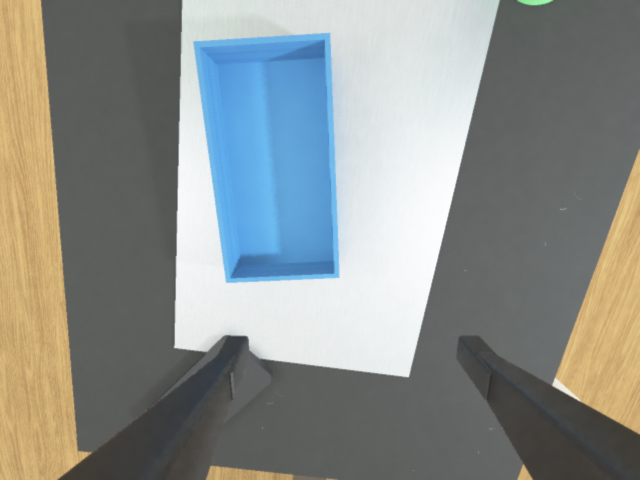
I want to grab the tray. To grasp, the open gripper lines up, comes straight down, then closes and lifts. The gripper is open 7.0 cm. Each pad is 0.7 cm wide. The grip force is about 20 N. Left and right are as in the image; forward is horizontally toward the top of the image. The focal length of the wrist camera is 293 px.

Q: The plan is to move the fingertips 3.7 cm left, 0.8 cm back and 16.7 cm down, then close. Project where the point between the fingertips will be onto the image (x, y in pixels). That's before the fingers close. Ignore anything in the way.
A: (293, 245)

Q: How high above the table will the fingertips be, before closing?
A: 1.1 cm

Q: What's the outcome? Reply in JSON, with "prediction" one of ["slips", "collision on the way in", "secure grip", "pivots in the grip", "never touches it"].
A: {"prediction": "collision on the way in"}
